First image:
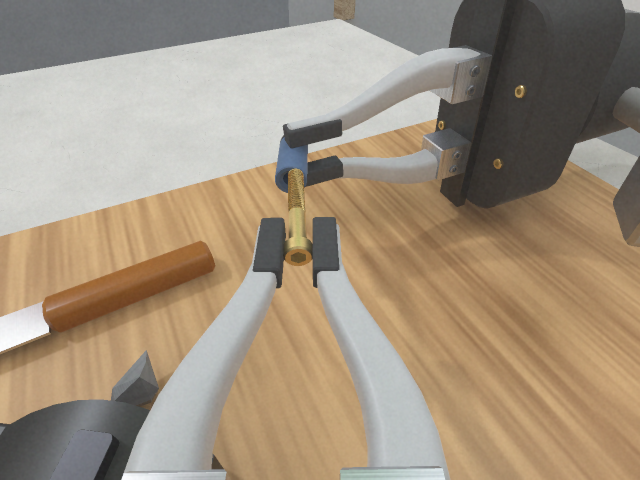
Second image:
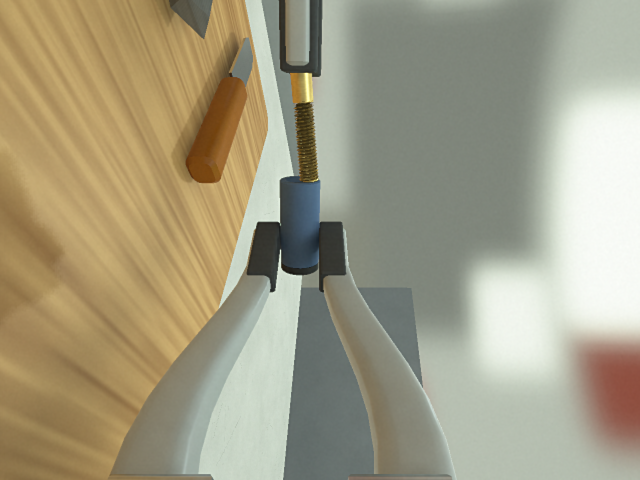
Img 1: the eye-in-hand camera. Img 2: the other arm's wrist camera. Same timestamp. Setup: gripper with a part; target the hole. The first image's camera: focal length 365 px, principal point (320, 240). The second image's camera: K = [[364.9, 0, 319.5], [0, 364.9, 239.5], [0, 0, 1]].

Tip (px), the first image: (295, 174)
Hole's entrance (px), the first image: (290, 180)
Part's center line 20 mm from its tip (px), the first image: (296, 209)
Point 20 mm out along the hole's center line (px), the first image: (288, 212)
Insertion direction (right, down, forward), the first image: [-0.01, -0.67, 0.74]
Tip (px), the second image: (309, 180)
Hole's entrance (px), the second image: (299, 179)
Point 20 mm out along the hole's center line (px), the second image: (300, 110)
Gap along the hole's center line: 0 mm
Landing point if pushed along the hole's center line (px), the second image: (309, 181)
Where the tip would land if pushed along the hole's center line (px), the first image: (295, 174)
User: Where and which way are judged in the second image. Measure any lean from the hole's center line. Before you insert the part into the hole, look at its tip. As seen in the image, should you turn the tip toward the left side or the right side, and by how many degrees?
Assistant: The left side, 4.9 degrees
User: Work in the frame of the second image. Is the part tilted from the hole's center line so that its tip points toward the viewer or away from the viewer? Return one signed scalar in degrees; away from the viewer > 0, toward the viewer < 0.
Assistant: 2.6
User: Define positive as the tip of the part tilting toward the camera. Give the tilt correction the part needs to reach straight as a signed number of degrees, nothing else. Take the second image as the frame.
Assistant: 2.6
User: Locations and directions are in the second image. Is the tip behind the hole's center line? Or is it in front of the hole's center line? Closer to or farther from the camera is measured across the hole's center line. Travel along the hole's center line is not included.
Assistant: In front
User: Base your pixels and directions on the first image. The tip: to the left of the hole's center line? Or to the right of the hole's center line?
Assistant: Right
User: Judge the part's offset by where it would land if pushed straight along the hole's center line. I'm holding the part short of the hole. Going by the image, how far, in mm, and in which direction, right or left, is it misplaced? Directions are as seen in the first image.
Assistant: 2 mm, right
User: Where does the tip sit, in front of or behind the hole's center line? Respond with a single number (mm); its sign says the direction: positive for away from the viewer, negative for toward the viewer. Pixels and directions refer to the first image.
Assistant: -3
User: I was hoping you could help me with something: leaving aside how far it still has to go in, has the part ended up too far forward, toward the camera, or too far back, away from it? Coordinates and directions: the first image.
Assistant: forward
